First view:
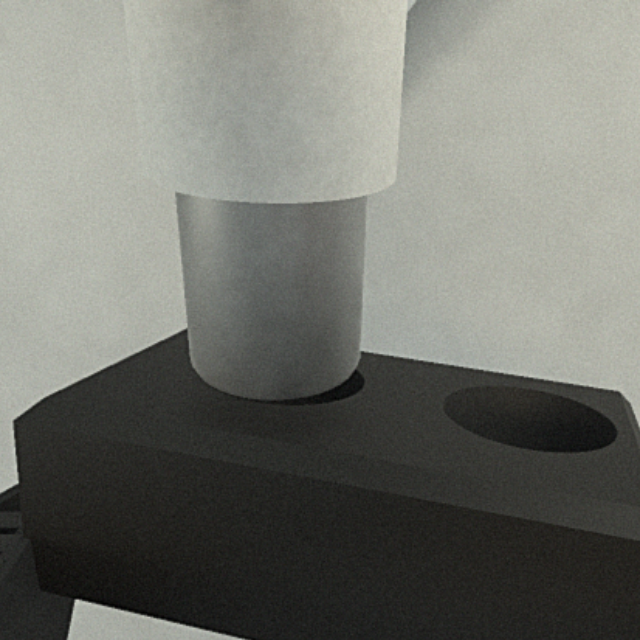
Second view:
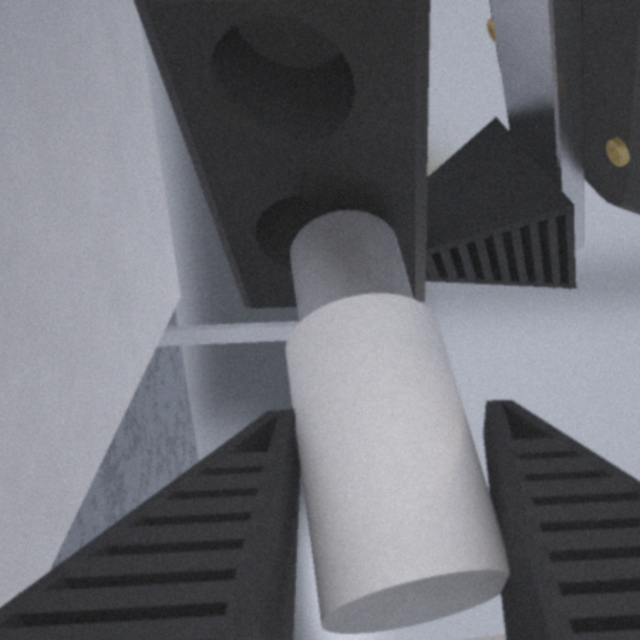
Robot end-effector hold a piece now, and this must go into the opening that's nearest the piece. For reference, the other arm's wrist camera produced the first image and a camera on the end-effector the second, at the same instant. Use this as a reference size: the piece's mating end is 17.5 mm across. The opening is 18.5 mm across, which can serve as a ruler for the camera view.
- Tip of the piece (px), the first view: (276, 359)
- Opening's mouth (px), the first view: (284, 375)
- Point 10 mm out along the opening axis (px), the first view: (289, 288)
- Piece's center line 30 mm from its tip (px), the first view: (269, 39)
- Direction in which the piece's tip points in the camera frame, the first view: [-0.05, 0.87, 0.50]
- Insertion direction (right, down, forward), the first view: [-0.09, 0.94, 0.34]
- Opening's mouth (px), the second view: (312, 238)
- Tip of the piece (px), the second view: (343, 249)
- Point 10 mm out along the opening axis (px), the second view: (309, 283)
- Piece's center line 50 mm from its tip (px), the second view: (407, 548)
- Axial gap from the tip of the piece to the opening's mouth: 4 mm
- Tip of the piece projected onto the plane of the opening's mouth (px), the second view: (344, 233)
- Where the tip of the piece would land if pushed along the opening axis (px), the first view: (275, 391)
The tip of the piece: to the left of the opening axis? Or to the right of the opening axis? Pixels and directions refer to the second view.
Right
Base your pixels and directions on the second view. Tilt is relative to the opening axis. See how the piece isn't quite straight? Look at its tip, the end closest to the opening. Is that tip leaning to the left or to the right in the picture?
Left
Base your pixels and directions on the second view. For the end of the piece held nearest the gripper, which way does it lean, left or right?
right
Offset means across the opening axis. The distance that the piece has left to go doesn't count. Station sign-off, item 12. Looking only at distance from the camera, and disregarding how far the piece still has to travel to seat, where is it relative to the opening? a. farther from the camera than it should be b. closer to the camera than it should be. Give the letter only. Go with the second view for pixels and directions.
b
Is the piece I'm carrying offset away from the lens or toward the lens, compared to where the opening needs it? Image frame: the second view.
It's offset toward the lens.
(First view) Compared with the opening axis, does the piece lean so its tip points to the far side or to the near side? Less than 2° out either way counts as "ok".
Far side
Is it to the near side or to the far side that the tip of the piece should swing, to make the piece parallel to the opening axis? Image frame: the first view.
Near side
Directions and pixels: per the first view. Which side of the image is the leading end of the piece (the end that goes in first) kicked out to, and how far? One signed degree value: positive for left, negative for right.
-3°
